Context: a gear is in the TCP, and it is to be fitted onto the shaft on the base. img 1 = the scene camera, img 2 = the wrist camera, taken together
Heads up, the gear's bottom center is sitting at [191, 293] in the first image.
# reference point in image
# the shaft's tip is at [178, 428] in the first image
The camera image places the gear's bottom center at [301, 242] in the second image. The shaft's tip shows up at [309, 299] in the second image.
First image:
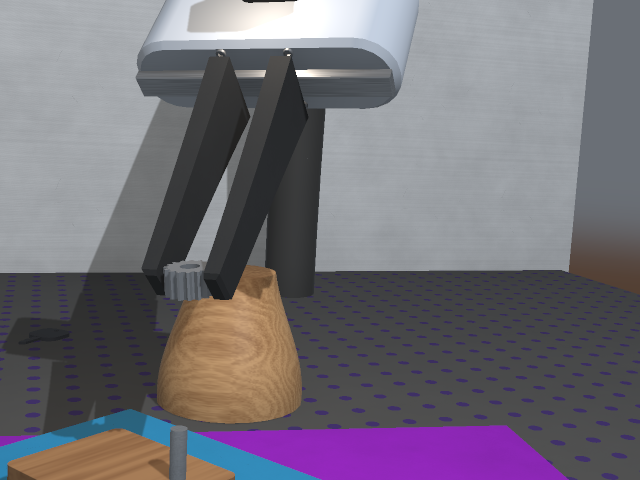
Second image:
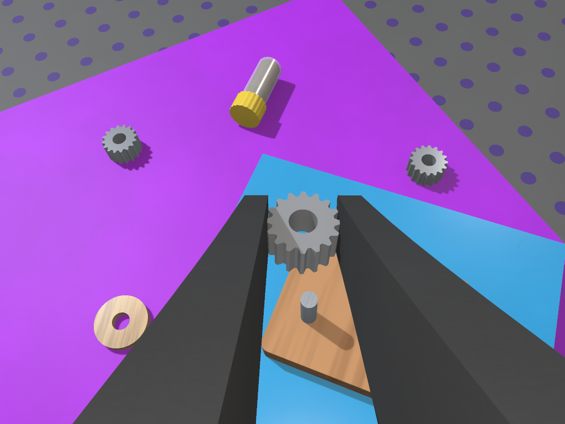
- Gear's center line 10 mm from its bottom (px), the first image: [190, 270]
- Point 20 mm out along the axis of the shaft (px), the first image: [180, 382]
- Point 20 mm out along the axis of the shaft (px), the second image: [309, 281]
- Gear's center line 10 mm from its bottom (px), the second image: [302, 224]
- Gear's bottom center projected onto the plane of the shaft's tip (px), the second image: [302, 304]
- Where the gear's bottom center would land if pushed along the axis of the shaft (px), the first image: [187, 428]

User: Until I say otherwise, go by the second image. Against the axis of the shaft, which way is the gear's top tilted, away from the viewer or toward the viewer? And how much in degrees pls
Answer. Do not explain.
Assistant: 6 degrees away

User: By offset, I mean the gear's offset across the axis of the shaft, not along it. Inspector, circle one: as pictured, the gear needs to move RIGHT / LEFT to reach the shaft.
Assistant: Right

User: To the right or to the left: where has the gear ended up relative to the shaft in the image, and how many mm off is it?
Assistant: To the left, 2.7 mm

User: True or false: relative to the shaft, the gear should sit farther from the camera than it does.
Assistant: True

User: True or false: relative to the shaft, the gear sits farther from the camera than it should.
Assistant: False
